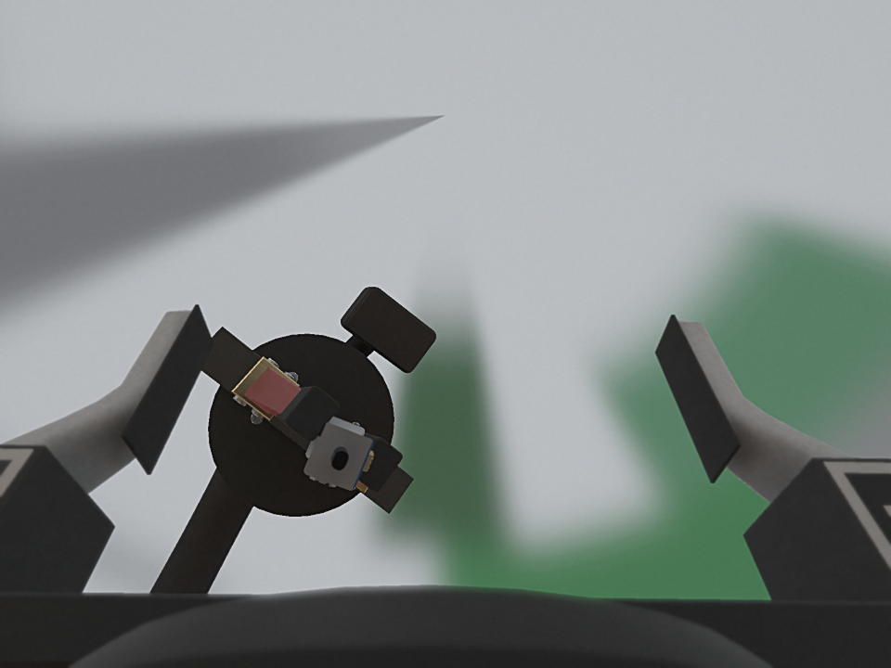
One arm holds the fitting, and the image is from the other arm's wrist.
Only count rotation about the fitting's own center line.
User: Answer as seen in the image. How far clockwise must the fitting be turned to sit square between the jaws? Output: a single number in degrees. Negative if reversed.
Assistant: 17
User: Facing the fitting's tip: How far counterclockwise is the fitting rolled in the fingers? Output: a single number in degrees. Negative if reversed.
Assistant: 17
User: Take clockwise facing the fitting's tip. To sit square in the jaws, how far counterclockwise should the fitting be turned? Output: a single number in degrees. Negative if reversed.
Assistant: -17
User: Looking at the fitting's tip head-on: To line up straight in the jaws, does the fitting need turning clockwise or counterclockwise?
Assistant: clockwise
